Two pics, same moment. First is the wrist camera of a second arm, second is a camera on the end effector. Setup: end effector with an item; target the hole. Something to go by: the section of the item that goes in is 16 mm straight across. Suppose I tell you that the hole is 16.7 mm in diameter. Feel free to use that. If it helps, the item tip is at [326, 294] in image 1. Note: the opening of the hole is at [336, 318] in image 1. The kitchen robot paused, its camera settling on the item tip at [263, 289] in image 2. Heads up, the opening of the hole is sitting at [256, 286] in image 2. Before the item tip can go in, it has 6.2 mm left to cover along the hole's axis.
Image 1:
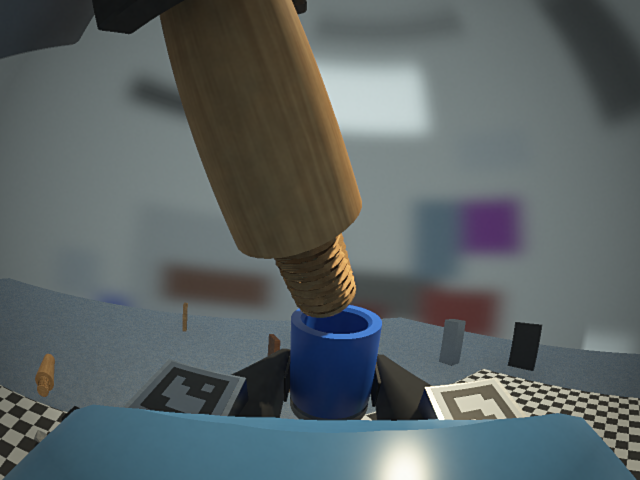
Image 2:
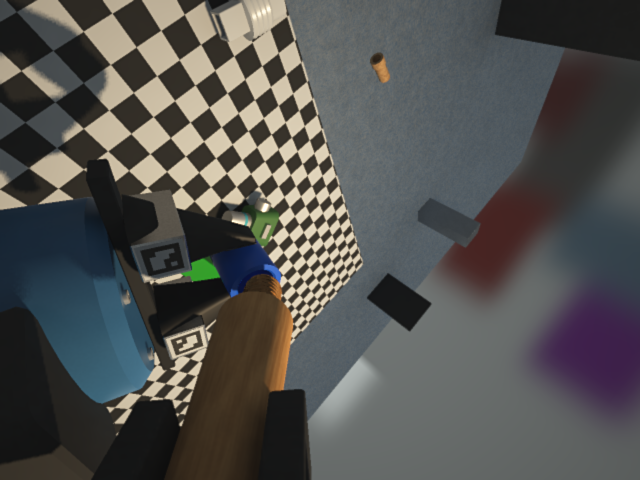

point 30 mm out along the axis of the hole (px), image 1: [344, 200]
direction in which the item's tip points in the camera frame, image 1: [0.27, 0.79, 0.55]
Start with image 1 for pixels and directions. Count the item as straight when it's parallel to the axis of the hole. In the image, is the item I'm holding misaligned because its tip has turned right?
Yes
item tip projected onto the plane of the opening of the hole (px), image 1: [324, 317]
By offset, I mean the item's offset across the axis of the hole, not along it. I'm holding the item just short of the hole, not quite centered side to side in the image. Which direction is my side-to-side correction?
Rightward.
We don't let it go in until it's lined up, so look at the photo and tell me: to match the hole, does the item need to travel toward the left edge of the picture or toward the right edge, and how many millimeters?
Toward the right edge, 3.2 mm
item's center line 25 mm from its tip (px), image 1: [294, 209]
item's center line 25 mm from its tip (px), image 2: [254, 326]
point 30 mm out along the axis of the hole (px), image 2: [288, 337]
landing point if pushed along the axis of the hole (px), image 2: [257, 280]
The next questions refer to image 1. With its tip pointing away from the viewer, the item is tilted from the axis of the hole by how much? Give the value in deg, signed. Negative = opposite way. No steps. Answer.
31
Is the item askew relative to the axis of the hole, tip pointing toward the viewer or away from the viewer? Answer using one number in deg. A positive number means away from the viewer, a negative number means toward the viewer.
31
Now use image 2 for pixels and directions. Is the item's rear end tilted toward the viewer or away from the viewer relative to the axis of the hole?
toward
